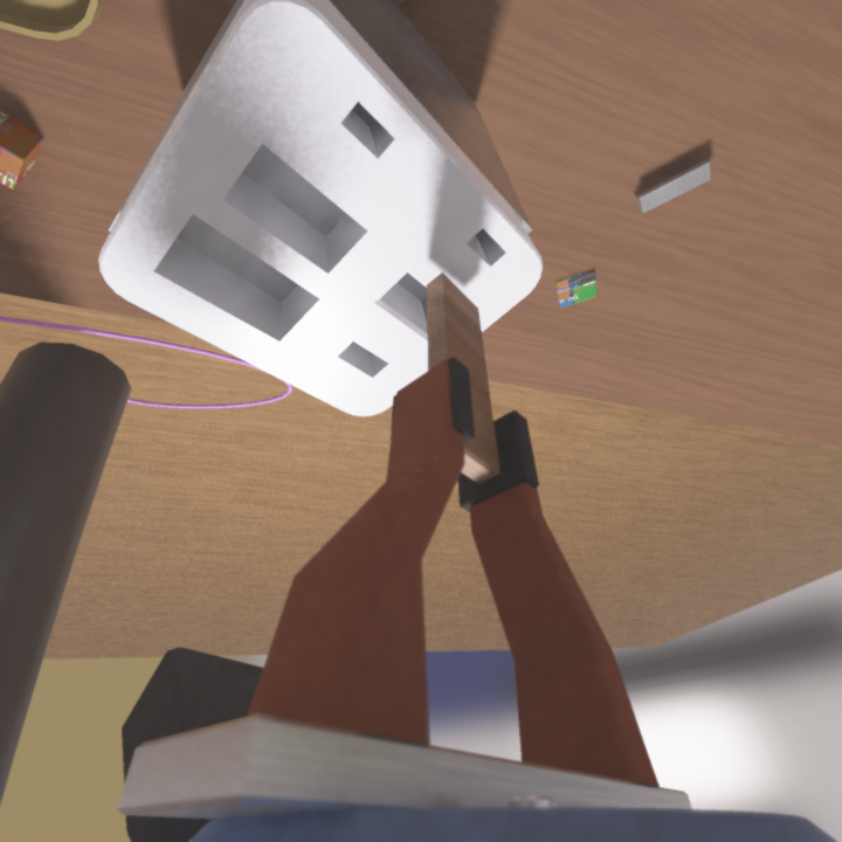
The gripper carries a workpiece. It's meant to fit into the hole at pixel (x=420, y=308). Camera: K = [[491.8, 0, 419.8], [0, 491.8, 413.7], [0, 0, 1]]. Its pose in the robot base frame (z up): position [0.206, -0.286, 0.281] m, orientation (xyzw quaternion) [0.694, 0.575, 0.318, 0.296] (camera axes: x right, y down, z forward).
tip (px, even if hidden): (452, 295)
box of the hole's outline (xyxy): [379, 274, 458, 338]
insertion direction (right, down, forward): [-0.15, -0.74, 0.66]
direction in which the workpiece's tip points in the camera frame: [0.00, -0.75, 0.67]
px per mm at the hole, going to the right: 3.0
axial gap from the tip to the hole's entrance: 6.4 mm
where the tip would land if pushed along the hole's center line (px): (449, 283)
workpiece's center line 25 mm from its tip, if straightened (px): (470, 346)
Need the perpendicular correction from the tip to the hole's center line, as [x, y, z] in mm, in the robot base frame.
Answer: [7.3, -10.5, 0.9]
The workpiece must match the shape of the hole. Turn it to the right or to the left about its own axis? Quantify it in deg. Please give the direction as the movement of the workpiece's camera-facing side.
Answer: 1.7 degrees left
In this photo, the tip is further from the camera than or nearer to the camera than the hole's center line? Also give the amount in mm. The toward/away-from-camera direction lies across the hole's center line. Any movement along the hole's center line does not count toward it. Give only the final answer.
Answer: 6.0 mm nearer
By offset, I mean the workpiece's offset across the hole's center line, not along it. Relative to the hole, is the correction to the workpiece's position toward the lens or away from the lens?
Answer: Away from the lens
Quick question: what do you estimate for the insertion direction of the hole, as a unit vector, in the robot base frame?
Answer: [0.04, -0.06, -1.00]
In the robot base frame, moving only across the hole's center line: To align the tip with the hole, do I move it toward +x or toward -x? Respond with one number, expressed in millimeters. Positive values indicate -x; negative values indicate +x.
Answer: -7.3
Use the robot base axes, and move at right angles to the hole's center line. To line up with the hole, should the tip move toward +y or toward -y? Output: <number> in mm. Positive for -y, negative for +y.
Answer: 10.5
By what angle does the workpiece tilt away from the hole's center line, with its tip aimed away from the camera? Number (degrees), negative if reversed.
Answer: 2.4
